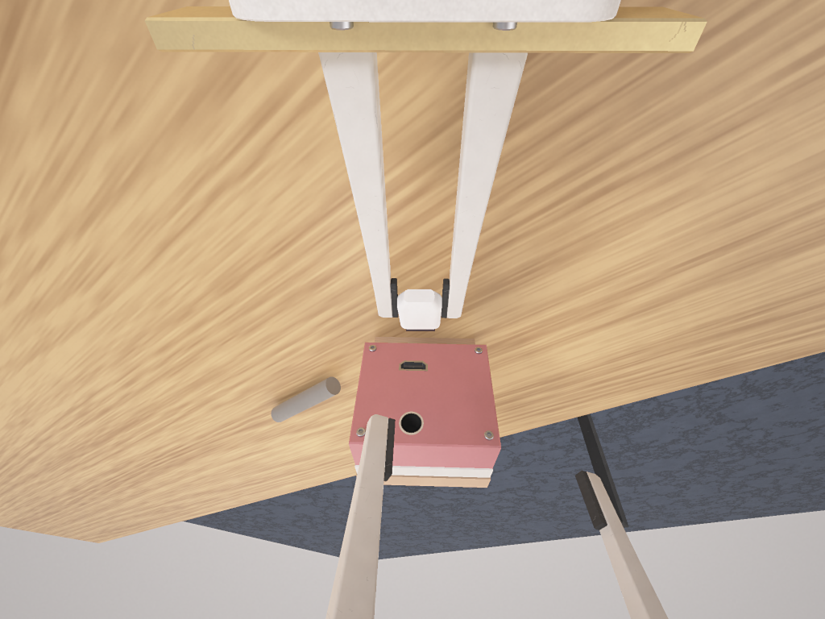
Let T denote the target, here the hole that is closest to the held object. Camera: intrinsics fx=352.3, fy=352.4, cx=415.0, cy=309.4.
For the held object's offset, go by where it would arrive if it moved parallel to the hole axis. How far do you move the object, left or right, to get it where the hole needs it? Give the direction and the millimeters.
3.7 mm left
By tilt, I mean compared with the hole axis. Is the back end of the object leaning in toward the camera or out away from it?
toward
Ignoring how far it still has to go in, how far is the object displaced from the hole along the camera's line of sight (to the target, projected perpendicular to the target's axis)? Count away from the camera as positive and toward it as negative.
-3.0 mm
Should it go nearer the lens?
No
